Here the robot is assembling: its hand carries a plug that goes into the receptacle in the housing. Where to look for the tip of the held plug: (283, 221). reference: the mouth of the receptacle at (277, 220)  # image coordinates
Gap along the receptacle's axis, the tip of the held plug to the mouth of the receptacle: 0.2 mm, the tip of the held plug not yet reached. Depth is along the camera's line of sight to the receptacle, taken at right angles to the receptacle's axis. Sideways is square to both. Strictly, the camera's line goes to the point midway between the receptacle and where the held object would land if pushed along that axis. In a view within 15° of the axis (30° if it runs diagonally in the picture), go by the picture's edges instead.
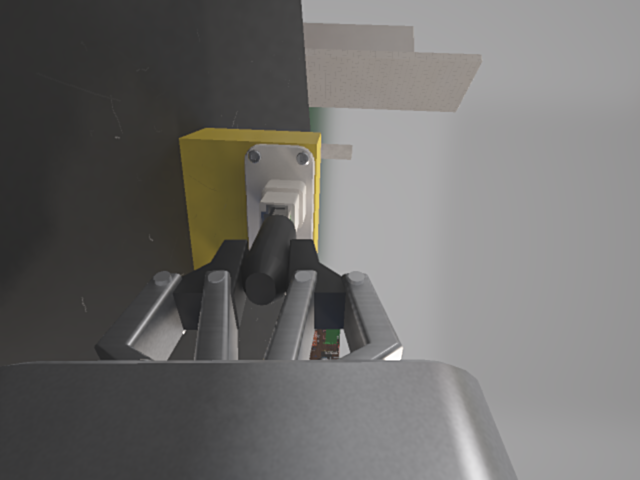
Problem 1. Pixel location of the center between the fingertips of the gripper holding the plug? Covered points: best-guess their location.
(270, 256)

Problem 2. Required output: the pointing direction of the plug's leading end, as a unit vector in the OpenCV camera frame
[0.03, -0.40, 0.92]

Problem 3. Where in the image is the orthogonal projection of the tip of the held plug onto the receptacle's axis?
(277, 220)

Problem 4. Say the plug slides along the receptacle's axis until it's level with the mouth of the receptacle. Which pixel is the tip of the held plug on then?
(283, 221)

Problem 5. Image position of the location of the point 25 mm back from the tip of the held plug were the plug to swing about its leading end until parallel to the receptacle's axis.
(273, 245)

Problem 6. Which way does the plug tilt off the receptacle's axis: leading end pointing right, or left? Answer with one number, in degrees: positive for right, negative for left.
-1

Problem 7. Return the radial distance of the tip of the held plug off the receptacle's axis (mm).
2.8
